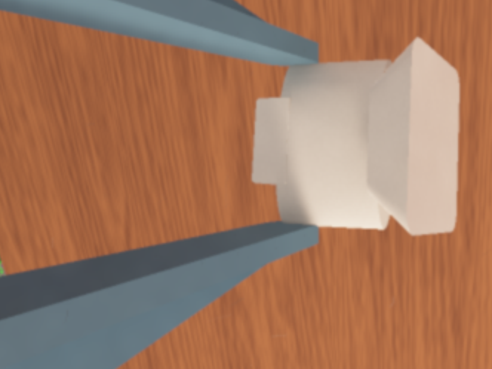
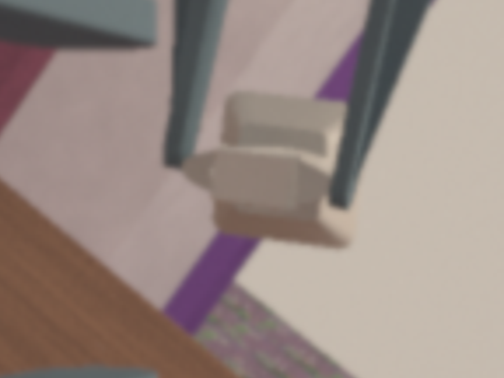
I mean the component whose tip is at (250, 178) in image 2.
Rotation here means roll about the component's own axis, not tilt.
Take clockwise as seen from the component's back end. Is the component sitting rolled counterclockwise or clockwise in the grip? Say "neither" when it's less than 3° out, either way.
Clockwise
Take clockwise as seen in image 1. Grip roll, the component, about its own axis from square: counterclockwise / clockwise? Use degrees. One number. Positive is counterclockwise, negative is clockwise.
-6
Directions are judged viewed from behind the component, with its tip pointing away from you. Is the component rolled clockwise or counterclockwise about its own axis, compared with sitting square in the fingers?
Clockwise
